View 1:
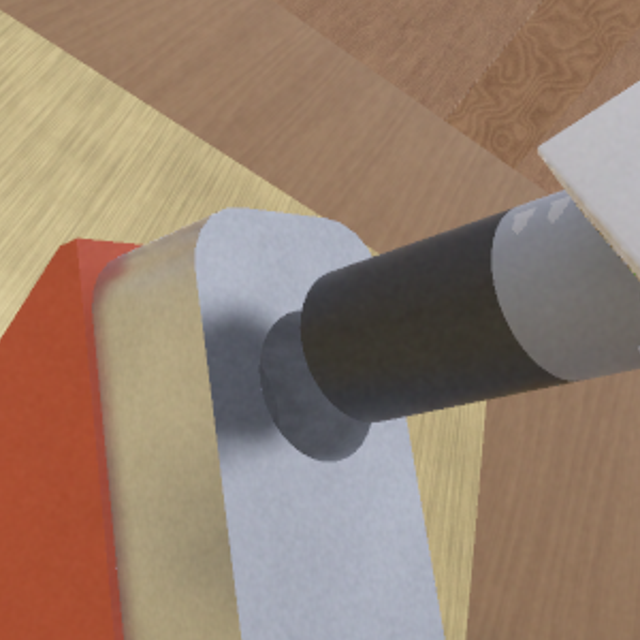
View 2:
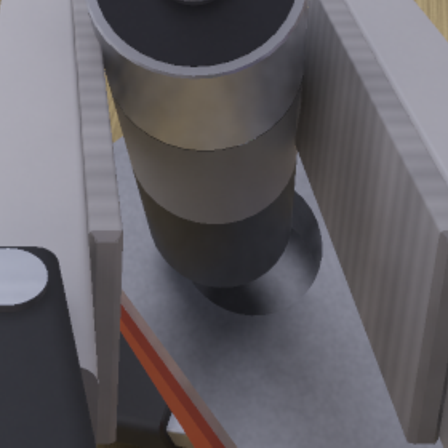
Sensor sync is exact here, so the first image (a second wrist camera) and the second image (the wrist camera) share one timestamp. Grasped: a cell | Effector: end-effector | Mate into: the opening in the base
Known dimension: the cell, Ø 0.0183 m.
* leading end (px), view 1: (356, 345)
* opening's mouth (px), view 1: (317, 384)
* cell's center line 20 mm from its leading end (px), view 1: (496, 306)
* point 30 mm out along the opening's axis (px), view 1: (521, 333)
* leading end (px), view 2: (219, 214)
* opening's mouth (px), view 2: (249, 241)
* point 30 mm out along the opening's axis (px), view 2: (247, 166)
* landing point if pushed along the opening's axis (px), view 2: (221, 235)
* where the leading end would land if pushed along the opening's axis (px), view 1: (299, 361)
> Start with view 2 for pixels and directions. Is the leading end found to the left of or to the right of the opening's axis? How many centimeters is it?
left, 0.37 cm
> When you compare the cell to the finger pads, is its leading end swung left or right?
right
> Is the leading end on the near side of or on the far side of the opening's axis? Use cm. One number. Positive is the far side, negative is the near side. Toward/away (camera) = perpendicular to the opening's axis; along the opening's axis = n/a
0.08
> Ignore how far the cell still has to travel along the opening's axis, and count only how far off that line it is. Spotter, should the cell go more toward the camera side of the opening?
Yes
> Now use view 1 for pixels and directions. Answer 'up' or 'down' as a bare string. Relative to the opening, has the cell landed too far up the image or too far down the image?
up
